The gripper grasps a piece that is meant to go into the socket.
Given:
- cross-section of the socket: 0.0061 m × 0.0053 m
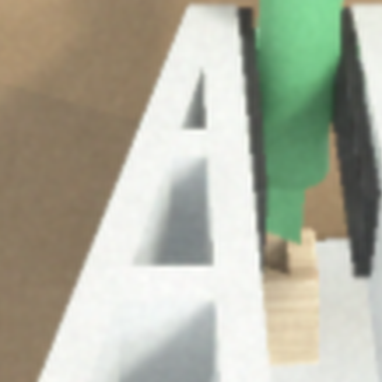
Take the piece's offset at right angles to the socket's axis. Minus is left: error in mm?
1.4 mm

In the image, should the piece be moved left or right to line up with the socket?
Left

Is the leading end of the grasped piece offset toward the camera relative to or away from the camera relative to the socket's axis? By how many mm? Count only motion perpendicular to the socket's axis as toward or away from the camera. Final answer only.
2.7 mm toward

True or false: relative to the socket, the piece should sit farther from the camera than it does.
True

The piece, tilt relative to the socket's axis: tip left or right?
left

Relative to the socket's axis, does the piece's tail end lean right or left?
right
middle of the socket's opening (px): (272, 256)
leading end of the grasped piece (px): (284, 228)
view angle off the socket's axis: 44°
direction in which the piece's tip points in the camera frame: [-0.01, 0.79, 0.61]

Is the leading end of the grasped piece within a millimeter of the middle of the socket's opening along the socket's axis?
no
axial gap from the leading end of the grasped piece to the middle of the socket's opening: 6.8 mm
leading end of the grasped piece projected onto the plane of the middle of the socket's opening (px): (285, 274)
